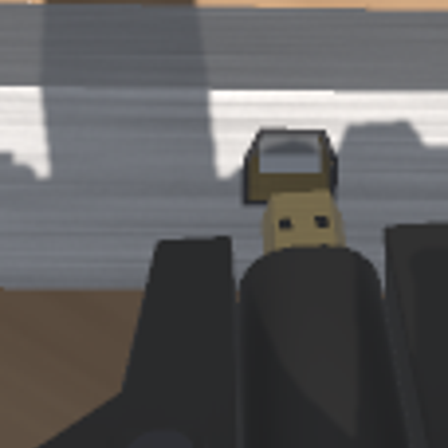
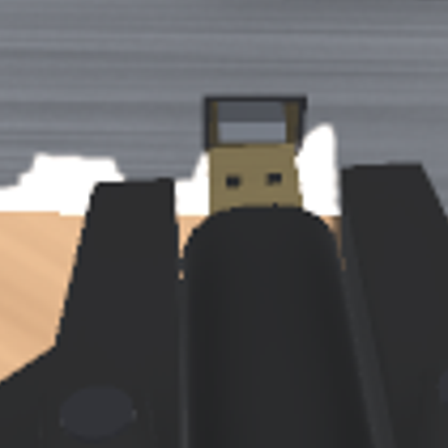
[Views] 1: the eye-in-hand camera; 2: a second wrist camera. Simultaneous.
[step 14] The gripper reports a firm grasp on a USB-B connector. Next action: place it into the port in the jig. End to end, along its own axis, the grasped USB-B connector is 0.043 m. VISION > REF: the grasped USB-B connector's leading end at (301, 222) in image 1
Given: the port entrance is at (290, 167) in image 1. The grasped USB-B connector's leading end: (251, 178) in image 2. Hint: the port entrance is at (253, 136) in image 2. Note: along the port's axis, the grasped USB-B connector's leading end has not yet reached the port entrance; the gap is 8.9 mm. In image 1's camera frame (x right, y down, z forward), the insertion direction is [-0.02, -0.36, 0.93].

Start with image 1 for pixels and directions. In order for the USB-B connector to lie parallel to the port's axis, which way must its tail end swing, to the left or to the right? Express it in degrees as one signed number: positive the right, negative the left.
0
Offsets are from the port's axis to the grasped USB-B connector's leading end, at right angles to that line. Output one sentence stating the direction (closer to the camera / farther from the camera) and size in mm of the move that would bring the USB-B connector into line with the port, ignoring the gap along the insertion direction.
Move it 1.0 mm closer to the camera.
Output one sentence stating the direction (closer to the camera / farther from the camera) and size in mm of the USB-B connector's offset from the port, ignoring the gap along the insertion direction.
The USB-B connector is 1.0 mm farther from the camera.
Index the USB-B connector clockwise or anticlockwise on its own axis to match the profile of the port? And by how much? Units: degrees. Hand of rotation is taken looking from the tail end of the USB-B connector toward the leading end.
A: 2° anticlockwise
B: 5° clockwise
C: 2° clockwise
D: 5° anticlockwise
B
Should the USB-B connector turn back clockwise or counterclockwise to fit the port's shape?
clockwise
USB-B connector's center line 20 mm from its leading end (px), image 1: (315, 351)
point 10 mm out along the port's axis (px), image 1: (295, 220)
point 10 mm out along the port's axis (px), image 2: (259, 194)
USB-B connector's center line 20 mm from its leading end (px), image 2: (266, 318)
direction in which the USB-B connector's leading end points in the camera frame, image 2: [-0.02, -0.36, 0.93]
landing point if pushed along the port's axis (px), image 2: (246, 127)
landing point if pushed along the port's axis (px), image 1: (296, 175)
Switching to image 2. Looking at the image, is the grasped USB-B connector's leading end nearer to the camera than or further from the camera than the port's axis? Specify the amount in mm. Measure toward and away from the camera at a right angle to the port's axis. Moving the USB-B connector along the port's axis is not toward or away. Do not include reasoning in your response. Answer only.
1.0 mm nearer
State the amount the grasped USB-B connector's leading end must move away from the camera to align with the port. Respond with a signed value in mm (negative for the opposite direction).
1.0
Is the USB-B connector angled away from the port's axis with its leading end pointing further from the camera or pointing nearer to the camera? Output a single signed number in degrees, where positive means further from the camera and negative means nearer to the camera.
0
